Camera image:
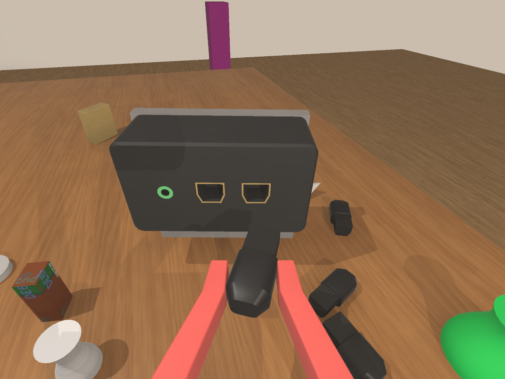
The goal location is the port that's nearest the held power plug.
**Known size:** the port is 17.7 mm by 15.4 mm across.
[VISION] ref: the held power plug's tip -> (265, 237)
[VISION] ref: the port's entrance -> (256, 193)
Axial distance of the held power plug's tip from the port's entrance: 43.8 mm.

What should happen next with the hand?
Swing the held power plug's rear end 14° to the right, pivoting on its tip. Shift the held power plug 0.47 cm to the left and 0.21 cm away from the viewer. Then push it straight in.

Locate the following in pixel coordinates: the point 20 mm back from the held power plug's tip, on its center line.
(256, 264)

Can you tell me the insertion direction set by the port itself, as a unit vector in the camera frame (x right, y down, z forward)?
[0.00, -0.59, 0.80]

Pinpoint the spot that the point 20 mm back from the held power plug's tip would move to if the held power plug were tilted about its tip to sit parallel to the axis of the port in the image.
(266, 265)

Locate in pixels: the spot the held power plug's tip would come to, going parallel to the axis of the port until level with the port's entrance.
(262, 190)
